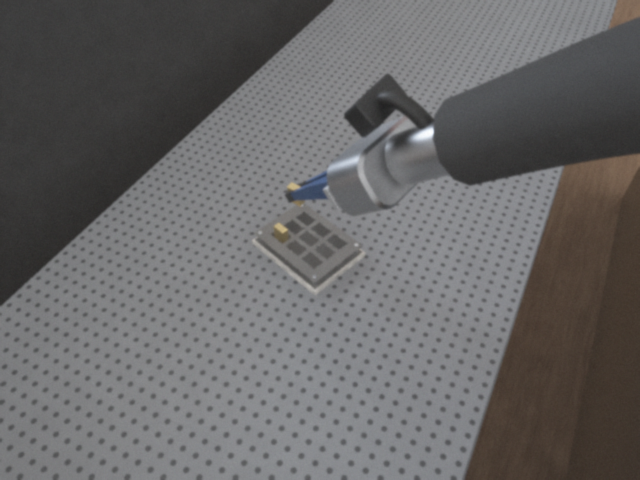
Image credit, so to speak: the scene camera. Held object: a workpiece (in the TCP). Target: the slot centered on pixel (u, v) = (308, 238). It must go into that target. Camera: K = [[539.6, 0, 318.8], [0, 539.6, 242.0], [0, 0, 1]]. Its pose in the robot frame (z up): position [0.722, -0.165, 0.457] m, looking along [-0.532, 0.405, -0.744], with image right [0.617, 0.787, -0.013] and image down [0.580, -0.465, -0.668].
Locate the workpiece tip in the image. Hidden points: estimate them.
(297, 201)
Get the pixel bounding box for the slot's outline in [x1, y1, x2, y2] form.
[298, 230, 319, 246]
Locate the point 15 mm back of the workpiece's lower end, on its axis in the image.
(295, 193)
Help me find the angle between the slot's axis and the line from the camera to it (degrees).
42
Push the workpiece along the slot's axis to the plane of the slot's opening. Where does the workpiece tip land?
(299, 231)
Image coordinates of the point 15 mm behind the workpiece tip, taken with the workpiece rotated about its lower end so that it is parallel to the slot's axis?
(297, 192)
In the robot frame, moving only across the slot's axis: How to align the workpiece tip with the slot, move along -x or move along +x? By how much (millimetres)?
16.2 mm +x
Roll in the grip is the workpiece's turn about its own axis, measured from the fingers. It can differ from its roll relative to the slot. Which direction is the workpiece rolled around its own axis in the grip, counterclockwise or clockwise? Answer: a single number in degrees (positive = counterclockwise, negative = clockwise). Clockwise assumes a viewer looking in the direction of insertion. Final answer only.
0
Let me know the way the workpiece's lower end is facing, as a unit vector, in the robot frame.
[-0.01, 0.12, -0.99]
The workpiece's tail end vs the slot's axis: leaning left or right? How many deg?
6° left
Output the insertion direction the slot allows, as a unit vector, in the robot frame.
[0.00, 0.00, -1.00]
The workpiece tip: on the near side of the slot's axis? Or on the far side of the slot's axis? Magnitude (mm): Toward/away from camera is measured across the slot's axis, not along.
12.2 mm to the far side
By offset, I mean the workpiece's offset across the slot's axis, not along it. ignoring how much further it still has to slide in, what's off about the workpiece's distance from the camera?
it's too far
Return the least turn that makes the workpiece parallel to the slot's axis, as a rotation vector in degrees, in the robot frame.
[-7, -1, 0]
